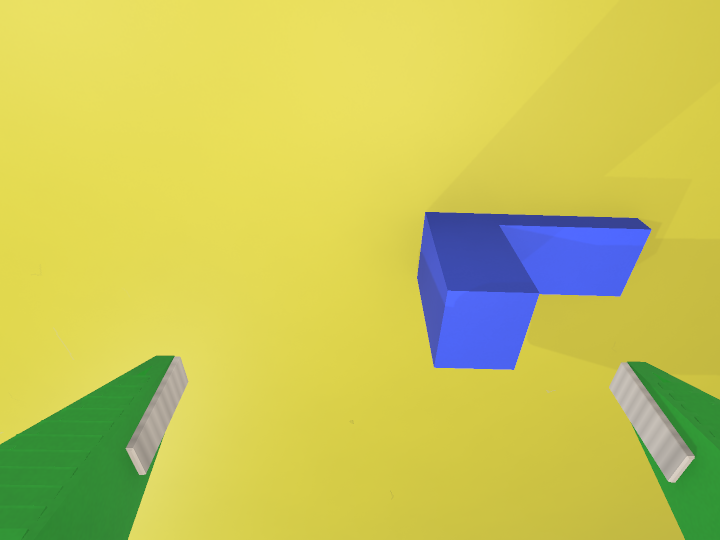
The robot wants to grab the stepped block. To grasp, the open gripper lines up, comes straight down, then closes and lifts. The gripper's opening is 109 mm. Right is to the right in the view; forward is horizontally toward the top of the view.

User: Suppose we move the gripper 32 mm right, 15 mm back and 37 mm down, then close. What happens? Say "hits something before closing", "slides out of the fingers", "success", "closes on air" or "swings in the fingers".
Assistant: success

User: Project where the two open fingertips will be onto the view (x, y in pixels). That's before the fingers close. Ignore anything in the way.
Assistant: (326, 320) and (639, 324)

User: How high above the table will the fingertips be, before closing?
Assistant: 52 mm
